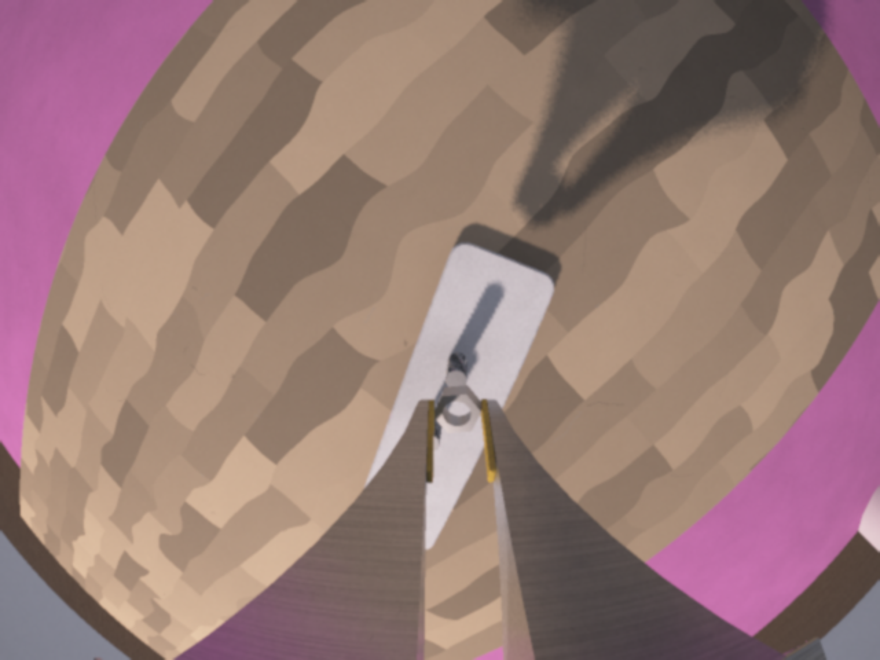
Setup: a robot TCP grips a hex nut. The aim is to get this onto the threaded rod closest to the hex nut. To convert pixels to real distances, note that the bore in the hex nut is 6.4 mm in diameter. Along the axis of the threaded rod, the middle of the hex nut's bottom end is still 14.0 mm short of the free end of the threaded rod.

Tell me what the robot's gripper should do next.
Tilt the hex nut's rear end 4° right and 3° closer to the camera, pivoting on its leading end. Shift the hex nut 1 mm left and 1 mm closer to the camera. Then guide it straight on.
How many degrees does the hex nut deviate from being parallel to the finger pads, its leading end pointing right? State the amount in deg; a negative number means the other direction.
7
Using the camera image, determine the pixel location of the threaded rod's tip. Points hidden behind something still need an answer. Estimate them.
[456, 380]
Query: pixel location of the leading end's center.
[458, 403]
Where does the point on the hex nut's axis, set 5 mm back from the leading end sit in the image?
[456, 414]
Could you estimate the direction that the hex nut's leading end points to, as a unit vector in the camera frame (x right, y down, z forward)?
[0.13, -0.29, 0.95]
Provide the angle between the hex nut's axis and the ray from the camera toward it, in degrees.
28°
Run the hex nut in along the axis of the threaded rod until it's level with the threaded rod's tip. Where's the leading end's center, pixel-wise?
[459, 382]
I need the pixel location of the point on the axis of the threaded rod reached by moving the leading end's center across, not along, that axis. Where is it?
[455, 401]
